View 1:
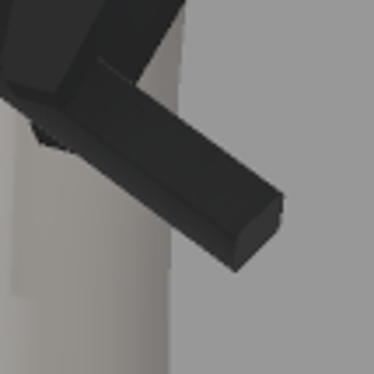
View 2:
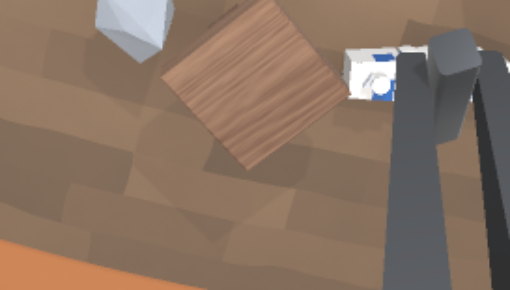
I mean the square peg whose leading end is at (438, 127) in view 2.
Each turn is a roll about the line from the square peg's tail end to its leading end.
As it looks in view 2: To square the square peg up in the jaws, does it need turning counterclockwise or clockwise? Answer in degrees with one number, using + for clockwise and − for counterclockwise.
16.0
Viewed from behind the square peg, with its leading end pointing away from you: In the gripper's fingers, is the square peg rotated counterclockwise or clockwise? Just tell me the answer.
counterclockwise
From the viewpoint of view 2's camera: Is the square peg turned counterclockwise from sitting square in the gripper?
yes
